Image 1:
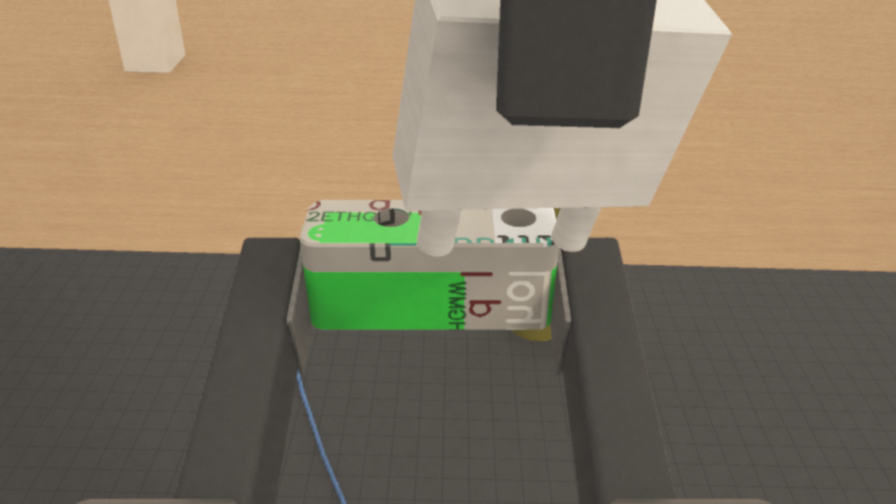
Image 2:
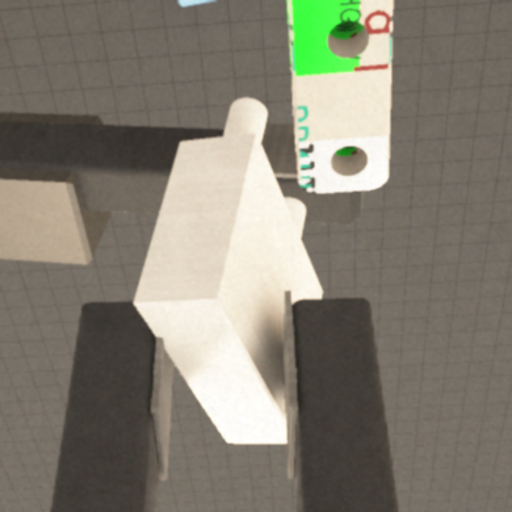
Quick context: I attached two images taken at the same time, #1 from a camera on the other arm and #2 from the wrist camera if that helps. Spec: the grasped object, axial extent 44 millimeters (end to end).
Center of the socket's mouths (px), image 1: (455, 217)
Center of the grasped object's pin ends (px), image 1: (502, 243)
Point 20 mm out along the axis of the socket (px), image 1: (455, 117)
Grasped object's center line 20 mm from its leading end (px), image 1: (531, 149)
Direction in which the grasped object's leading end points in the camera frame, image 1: [-0.16, 0.69, 0.71]
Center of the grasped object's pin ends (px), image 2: (270, 160)
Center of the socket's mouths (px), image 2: (348, 103)
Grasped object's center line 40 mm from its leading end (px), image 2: (227, 357)
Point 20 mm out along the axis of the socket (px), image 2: (359, 177)
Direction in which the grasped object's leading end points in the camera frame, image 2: [0.18, -0.82, 0.54]
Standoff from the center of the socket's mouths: 3 mm
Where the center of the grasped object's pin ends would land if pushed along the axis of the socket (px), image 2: (270, 148)
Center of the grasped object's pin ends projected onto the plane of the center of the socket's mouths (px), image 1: (501, 259)
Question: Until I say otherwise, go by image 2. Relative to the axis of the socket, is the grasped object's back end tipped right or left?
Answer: Left
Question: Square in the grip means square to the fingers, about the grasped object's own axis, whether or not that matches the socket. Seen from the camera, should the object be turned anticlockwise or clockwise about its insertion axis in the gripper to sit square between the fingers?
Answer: Clockwise
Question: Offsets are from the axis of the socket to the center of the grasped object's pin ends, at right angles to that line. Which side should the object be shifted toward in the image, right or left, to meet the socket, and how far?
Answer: Right, 14 mm
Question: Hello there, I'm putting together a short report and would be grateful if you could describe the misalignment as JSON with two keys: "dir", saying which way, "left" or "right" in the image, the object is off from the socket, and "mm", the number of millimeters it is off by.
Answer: {"dir": "left", "mm": 14}
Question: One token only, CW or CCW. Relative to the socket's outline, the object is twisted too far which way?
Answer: CCW
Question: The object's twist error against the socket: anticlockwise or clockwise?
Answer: The twist error is anticlockwise.
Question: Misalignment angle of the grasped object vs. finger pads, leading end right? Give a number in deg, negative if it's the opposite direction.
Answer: 10.6
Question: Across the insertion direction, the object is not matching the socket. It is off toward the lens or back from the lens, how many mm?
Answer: Back from the lens, 7 mm.
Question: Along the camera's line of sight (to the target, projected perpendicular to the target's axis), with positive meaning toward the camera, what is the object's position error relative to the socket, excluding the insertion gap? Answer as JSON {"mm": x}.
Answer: {"mm": -7}
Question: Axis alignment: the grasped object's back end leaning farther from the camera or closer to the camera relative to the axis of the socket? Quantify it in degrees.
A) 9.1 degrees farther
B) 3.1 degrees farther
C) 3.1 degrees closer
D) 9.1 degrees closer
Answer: A
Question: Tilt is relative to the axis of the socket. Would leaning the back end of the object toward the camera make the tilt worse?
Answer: No
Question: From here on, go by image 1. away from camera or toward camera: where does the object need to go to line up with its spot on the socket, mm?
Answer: away from camera, 13 mm
